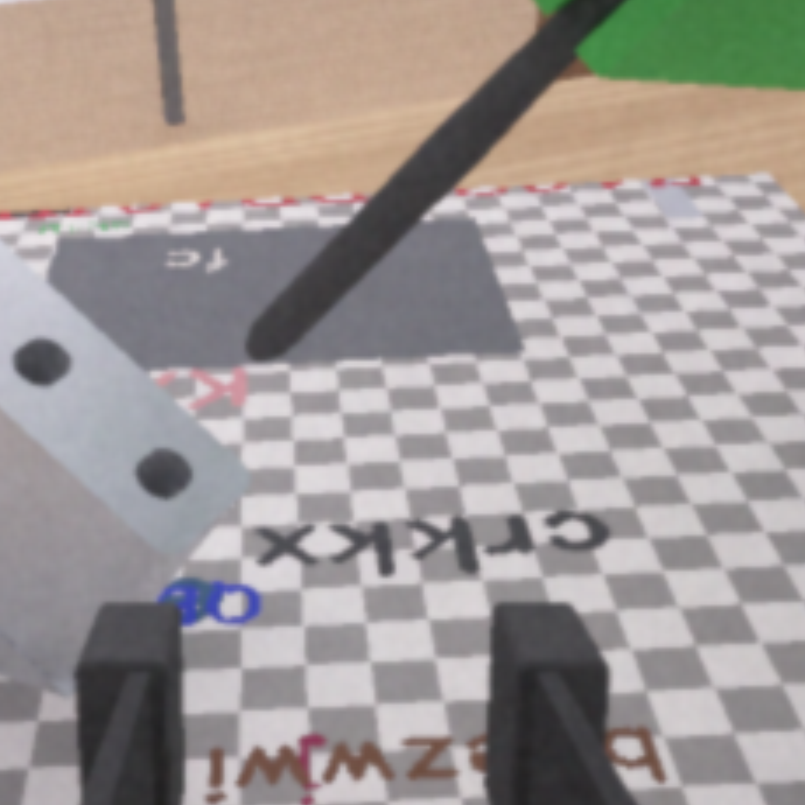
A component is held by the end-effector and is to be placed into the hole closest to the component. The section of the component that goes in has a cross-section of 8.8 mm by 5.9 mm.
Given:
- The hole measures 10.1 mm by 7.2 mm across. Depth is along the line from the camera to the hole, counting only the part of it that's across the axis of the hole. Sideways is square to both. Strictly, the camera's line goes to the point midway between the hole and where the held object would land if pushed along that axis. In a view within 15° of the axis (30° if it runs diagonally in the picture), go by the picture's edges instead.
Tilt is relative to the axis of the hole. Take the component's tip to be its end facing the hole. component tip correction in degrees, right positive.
6

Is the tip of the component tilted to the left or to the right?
The tip is tilted to the left.

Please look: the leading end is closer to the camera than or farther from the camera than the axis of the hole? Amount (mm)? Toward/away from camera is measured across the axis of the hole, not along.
5.1 mm farther

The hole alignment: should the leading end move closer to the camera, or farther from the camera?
Closer

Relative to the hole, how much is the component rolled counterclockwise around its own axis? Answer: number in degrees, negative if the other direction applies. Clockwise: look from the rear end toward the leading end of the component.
0

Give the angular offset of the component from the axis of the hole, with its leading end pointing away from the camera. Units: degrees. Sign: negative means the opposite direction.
+4

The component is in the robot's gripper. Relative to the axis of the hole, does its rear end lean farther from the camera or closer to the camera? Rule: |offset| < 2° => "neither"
Closer
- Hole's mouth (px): (164, 473)
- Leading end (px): (259, 348)
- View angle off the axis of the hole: 45°
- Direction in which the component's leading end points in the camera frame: [-0.54, 0.43, 0.73]
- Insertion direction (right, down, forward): [-0.48, 0.53, 0.69]
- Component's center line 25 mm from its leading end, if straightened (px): (357, 215)
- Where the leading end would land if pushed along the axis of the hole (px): (181, 454)
